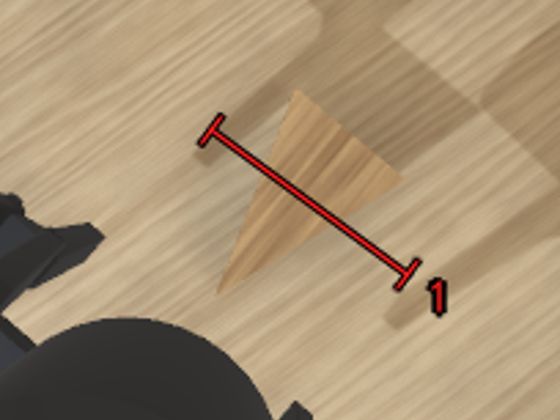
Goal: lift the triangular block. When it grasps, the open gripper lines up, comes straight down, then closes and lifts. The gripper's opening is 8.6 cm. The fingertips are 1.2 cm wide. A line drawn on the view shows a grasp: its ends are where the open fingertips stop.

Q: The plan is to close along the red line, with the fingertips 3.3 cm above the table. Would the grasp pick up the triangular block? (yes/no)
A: no
